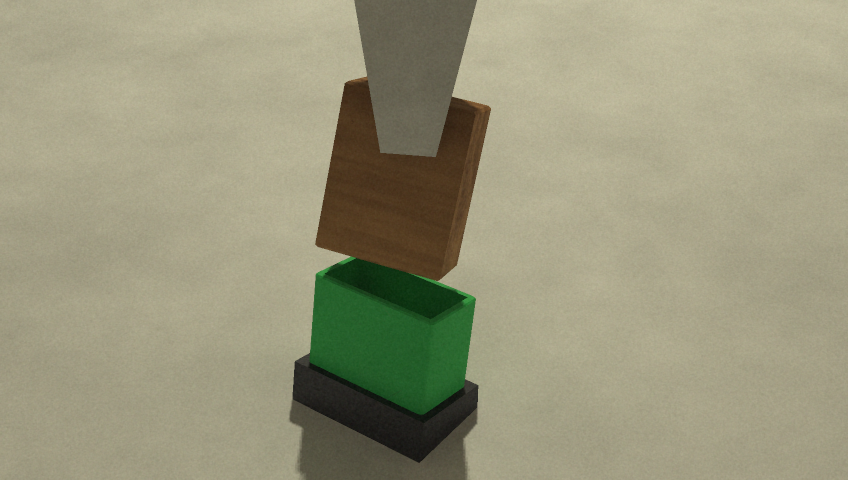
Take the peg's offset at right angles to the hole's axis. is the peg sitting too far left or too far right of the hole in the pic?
too far left
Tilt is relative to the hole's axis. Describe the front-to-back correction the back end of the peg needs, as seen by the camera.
Leaning toward the camera
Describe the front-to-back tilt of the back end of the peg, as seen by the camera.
Leaning away from the camera
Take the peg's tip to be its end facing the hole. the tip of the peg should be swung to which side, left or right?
right
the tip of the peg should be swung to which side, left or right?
right
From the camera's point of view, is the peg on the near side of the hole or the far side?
The far side.
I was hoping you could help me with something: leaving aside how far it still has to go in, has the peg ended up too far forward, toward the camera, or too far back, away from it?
back
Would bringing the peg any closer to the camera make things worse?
No
